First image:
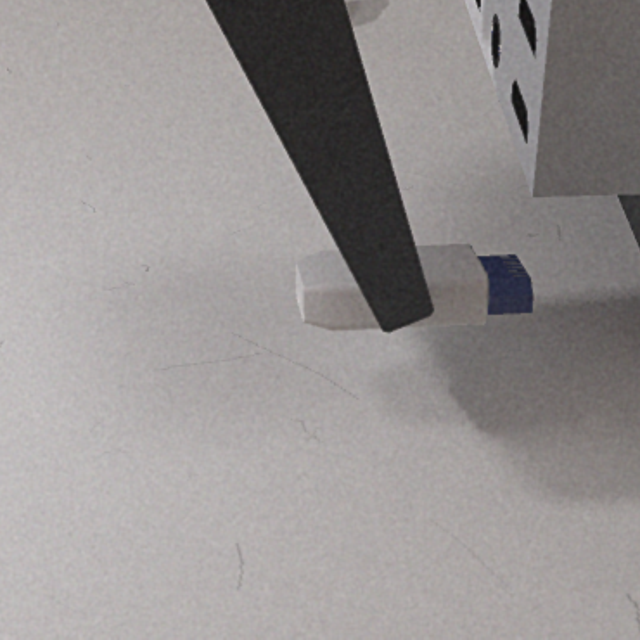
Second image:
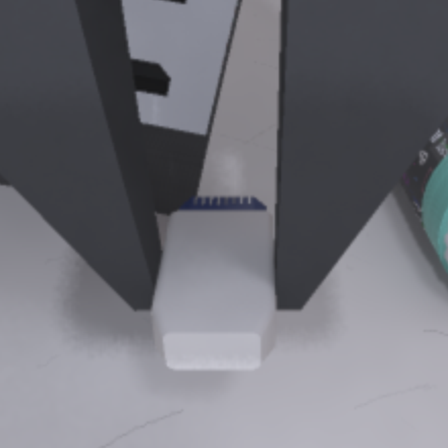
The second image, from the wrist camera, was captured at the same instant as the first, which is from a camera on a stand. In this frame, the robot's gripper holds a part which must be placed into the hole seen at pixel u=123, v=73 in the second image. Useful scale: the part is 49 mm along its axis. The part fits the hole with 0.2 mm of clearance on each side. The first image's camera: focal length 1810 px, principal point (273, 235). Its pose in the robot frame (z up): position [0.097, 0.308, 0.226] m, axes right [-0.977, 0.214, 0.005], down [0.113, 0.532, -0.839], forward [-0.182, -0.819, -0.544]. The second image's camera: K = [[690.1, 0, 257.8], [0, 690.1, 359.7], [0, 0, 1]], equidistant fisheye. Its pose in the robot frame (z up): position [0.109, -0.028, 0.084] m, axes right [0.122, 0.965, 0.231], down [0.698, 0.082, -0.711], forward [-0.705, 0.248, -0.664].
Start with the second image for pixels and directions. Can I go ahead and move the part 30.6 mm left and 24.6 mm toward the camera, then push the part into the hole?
No. Turn the part 13 degrees clockwise, as seen from its rear end. Then make that move, and push it straight in.
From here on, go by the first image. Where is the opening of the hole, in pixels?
(520, 108)
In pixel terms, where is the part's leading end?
(523, 280)
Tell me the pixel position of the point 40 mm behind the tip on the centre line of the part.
(341, 289)
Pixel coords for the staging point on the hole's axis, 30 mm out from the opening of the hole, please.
(386, 111)
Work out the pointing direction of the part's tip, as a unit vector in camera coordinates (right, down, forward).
[1.00, -0.05, 0.08]
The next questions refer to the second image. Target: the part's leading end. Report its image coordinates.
(223, 208)
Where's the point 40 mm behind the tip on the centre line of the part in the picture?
(214, 318)
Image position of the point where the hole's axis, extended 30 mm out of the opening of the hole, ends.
(90, 127)
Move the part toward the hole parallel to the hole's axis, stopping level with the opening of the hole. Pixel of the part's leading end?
(223, 204)
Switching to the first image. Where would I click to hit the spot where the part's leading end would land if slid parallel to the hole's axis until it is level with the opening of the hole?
(532, 280)
